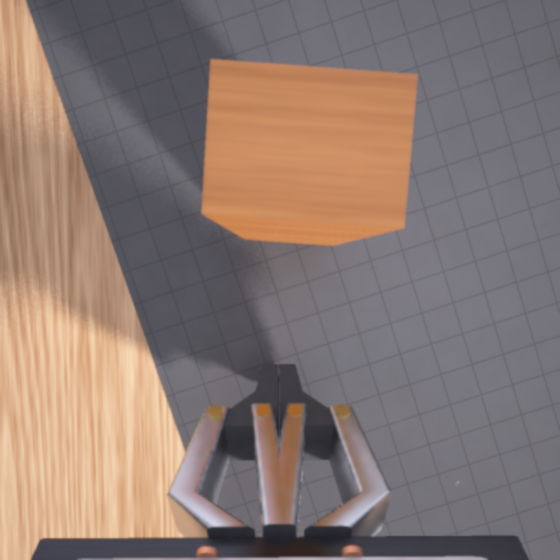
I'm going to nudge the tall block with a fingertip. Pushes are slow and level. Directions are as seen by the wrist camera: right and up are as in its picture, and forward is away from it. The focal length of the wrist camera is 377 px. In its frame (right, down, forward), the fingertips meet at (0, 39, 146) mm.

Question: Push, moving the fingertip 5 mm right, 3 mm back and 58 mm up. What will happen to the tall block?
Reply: It slides along with almost no turn.
